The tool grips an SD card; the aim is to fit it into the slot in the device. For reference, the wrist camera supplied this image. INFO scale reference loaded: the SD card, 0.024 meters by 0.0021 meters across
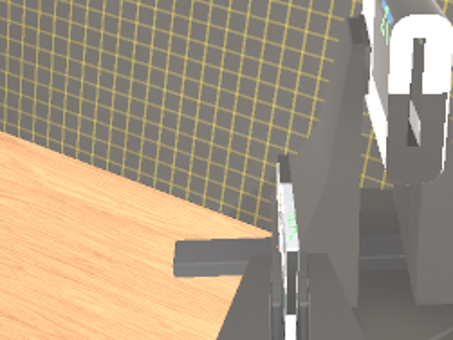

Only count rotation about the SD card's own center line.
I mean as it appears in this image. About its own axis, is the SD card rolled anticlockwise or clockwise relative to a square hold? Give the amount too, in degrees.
Clockwise, 2 deg
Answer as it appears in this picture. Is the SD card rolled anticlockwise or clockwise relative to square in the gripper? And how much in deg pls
Clockwise, 2 deg
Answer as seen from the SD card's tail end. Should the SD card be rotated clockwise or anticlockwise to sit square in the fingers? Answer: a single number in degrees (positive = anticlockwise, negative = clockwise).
2
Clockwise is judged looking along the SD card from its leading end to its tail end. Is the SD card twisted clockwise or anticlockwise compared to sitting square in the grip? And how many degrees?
Anticlockwise, 2 deg
